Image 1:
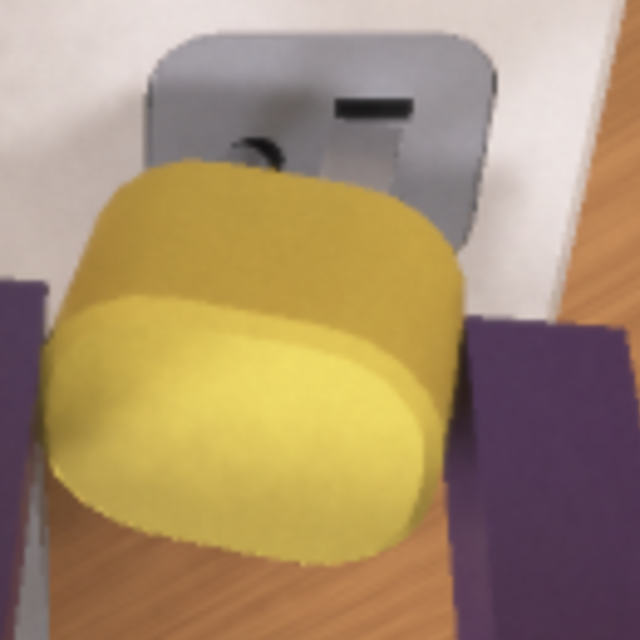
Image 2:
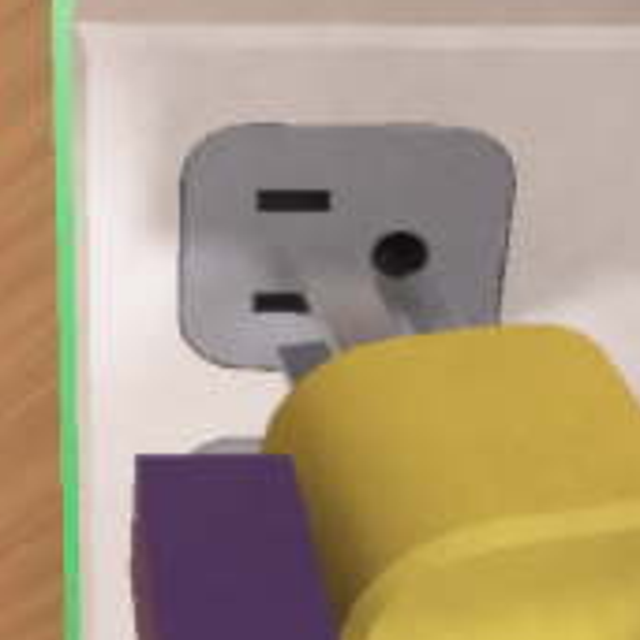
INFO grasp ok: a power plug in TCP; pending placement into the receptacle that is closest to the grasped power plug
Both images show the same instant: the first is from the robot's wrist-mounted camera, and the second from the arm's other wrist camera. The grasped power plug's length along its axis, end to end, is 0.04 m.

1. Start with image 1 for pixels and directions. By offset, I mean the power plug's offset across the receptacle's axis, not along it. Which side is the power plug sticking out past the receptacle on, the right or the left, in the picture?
left
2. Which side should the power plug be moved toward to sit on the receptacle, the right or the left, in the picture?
right
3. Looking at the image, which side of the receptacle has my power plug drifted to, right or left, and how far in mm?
Left, 1.0 mm
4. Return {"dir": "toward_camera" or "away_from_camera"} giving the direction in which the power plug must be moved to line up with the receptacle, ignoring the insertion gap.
{"dir": "away_from_camera"}
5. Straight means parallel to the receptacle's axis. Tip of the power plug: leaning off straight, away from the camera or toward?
Away
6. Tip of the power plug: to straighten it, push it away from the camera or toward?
Toward
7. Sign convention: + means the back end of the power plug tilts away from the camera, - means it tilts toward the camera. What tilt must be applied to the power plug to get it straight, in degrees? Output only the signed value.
+8.5
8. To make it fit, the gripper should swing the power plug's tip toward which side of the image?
Left
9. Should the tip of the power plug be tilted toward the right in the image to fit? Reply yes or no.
no
